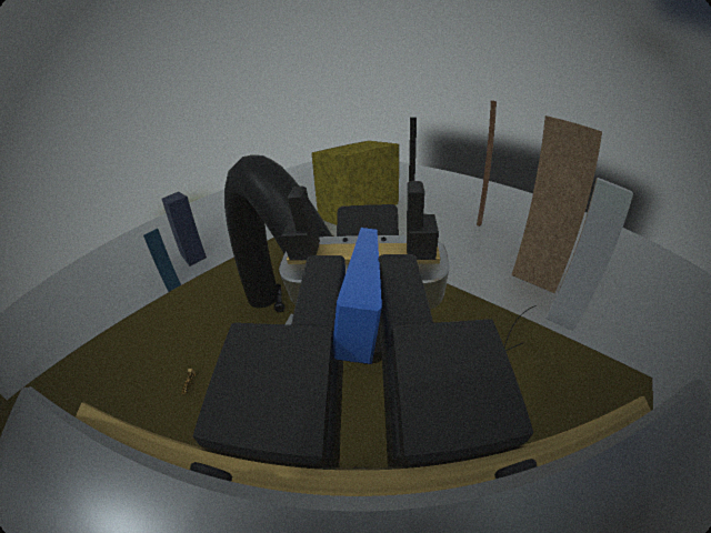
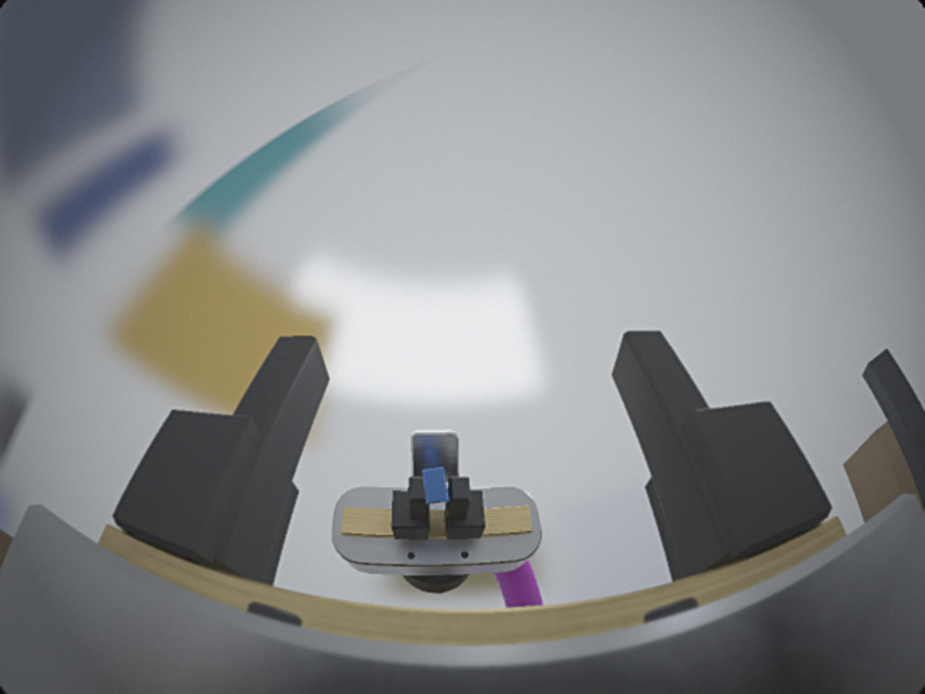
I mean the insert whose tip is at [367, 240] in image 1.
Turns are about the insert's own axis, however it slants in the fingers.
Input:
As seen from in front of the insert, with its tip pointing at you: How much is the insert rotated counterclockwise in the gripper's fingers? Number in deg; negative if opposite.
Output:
7.6
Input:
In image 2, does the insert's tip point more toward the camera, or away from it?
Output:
Toward
